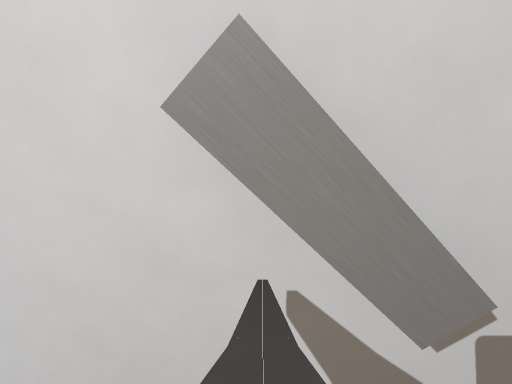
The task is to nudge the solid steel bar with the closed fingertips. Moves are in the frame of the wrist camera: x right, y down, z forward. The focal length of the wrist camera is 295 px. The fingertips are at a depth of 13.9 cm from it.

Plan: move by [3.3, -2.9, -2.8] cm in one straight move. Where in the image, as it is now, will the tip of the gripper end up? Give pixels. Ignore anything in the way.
[352, 241]

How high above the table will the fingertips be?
2.8 cm

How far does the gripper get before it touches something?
About 3.0 cm

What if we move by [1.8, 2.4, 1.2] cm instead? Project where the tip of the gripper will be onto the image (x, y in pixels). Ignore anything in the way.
[296, 333]

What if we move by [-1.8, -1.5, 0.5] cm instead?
[225, 258]

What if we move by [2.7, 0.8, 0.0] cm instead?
[319, 311]
